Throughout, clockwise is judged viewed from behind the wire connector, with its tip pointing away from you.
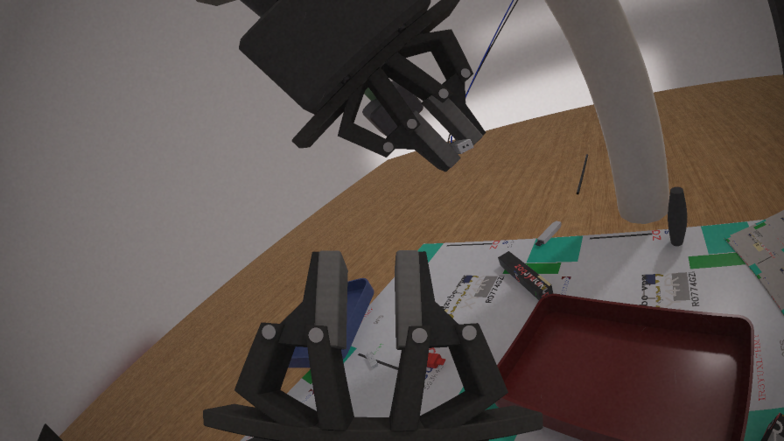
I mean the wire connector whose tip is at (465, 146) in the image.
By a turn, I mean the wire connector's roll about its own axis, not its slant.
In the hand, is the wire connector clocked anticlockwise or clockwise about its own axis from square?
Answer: Anticlockwise
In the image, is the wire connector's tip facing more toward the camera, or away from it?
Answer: Toward
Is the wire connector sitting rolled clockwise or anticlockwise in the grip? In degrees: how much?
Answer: Anticlockwise, 19°
